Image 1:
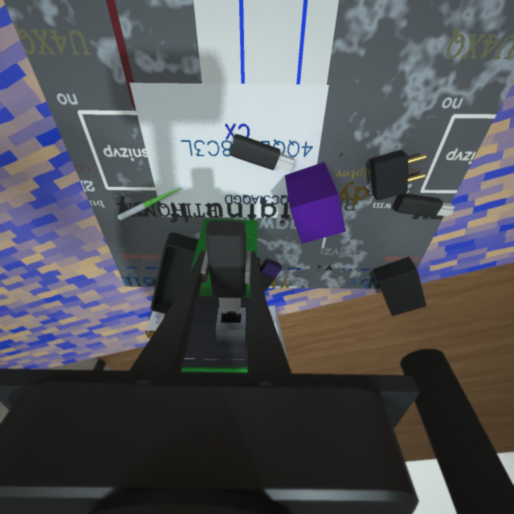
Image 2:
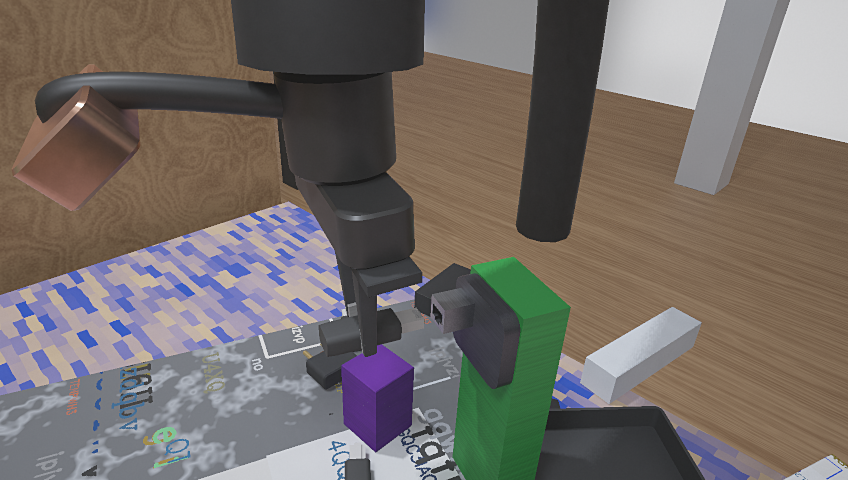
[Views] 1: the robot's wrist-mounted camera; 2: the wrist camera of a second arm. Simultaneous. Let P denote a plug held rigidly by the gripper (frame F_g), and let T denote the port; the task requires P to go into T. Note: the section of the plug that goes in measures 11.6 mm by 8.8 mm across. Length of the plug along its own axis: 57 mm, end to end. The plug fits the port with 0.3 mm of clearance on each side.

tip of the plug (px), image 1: (230, 307)
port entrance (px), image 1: (231, 318)
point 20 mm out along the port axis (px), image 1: (229, 296)
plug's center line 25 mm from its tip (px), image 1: (228, 277)
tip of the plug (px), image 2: (420, 317)
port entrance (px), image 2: (437, 314)
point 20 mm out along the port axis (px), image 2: (405, 321)
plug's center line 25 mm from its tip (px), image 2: (379, 327)
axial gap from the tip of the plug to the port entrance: 11 mm
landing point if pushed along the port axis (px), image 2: (437, 313)
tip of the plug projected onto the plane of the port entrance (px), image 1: (231, 318)
